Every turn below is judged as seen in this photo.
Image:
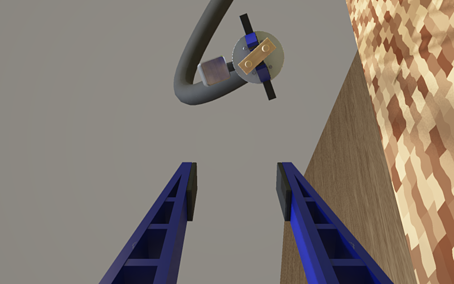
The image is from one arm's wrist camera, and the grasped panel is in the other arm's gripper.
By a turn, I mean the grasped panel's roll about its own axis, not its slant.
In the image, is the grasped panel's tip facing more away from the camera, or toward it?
Toward

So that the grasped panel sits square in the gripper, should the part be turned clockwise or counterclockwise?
Clockwise

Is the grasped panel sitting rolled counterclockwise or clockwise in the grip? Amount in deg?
22 deg counterclockwise
